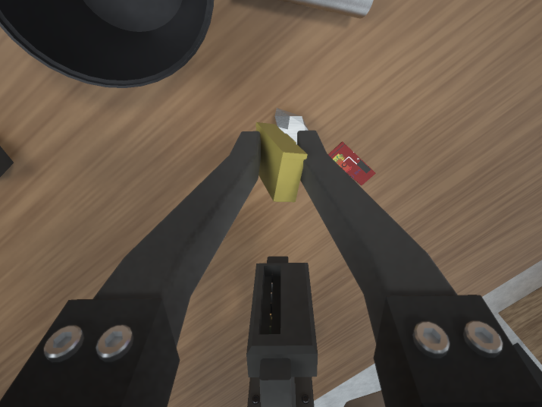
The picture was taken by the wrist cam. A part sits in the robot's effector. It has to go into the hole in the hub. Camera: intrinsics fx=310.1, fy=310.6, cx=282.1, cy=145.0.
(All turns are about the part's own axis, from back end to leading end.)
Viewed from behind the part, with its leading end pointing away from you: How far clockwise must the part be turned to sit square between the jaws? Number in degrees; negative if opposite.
18
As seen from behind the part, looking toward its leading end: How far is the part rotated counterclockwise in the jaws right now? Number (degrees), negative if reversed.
18
